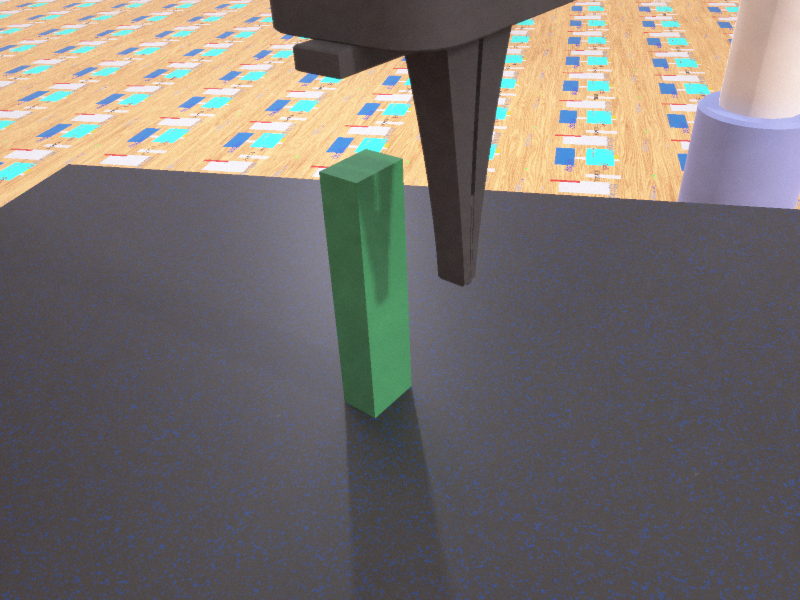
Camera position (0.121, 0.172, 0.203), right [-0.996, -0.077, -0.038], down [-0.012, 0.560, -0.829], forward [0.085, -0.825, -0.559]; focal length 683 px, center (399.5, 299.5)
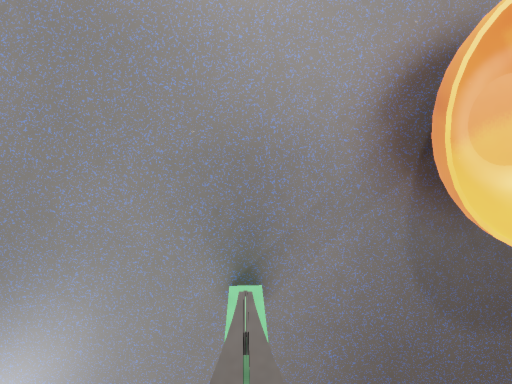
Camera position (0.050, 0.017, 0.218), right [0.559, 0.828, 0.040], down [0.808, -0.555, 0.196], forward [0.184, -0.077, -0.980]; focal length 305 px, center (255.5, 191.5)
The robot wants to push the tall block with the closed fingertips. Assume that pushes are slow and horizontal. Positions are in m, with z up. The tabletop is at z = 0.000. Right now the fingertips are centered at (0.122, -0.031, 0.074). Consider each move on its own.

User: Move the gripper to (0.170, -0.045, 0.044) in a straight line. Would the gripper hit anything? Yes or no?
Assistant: Yes

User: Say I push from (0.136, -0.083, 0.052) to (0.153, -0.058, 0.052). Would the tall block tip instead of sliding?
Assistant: Yes.

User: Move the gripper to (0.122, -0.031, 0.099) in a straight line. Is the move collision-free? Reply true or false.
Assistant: true

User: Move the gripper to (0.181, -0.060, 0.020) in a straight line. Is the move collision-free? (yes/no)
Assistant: no

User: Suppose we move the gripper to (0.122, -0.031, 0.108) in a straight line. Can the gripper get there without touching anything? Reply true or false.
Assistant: true

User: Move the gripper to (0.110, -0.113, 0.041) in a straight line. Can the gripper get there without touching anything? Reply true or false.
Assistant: true
